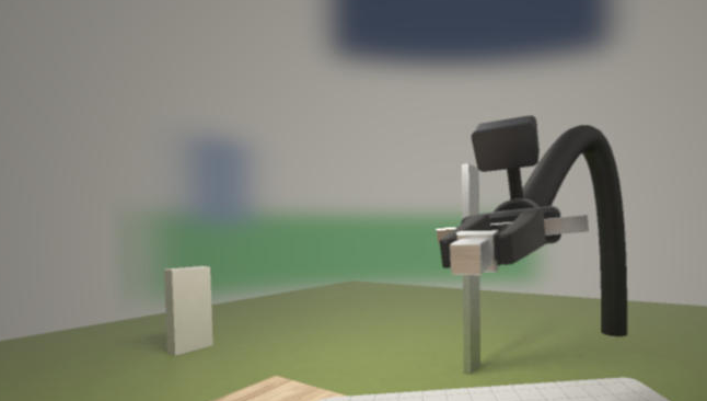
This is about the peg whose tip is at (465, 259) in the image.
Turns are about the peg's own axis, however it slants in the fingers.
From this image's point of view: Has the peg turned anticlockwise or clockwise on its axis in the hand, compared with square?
Clockwise

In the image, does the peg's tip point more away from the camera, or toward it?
Toward

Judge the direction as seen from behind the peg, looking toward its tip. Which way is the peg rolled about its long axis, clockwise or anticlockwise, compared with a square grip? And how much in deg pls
Anticlockwise, 4°

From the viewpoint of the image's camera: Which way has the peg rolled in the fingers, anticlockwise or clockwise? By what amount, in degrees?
Clockwise, 4°

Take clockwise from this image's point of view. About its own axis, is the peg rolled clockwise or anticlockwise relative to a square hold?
Clockwise
